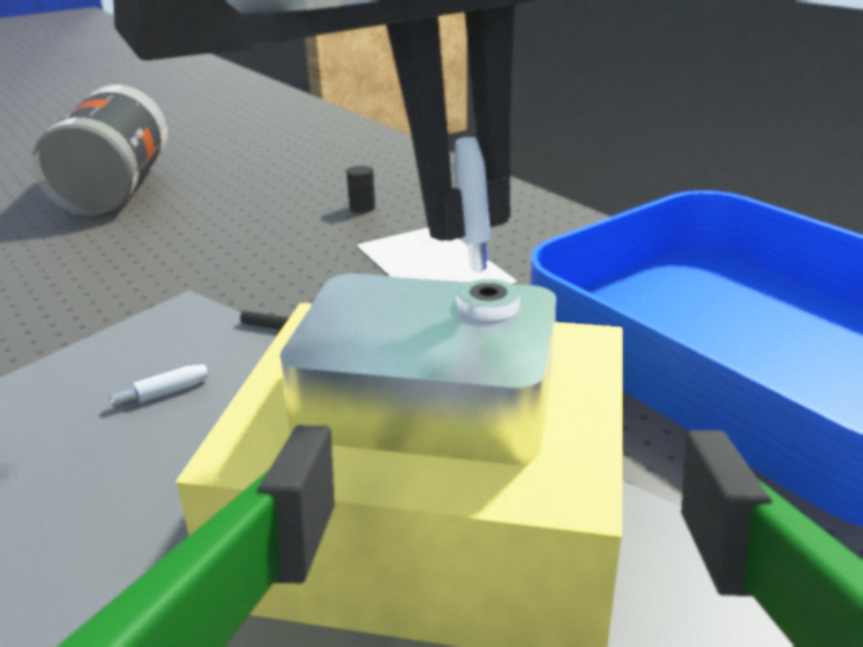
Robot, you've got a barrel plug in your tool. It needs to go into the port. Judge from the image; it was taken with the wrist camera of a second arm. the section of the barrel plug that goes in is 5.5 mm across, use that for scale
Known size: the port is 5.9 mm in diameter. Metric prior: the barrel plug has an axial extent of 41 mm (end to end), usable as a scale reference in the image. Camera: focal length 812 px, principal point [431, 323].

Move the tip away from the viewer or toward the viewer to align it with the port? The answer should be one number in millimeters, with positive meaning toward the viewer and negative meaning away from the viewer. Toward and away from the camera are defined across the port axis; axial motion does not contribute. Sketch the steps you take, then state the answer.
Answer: Tip at [479, 270], port at [488, 291]
Gap along the axis ≈ 7.7 mm
Pushed straight in, it lands at [478, 292]
Its miss has a component of 0.7 px toward the viewer
Scale that way ≈ 1.54 px/mm
Offset = 0.7 / 1.54 = 0.5 mm
Answer: -0.5
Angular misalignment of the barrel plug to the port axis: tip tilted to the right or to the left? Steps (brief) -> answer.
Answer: Tip at [479, 270]
30 mm back along its center line: [469, 176]
If it were straight, that would be at [479, 174]
The difference has a component of 9.6 px to the left
At about 3.55 px/mm, that's 9.6 / 3.55 = 2.7 mm
Its back end leans asin(2.7 / 30) = 5° that way, so its tip points to the right
Answer: right
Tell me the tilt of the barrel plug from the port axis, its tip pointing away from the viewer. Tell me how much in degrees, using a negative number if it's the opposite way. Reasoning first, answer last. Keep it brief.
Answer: Tip at [479, 270]
30 mm back along its center line: [469, 176]
If it were straight, that would be at [479, 174]
The difference has a component of 1.4 px toward the viewer
At about 1.23 px/mm, that's 1.4 / 1.23 = 1.1 mm
Its back end leans asin(1.1 / 30) = 2° that way, so its tip points away from the viewer
Answer: 2
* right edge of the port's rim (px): [498, 291]
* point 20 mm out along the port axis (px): [489, 231]
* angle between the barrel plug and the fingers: 8 deg
